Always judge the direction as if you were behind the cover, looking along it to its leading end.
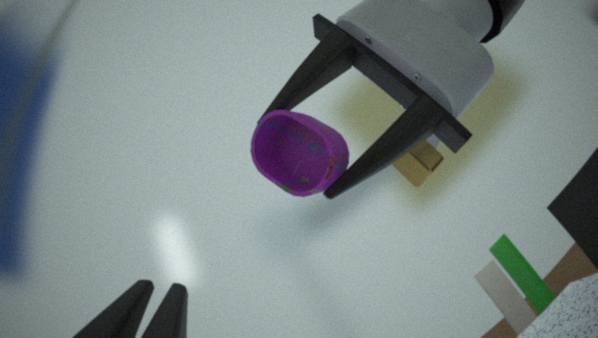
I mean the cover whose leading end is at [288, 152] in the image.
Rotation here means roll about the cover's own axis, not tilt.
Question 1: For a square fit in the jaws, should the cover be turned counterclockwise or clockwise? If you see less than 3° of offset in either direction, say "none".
Counterclockwise
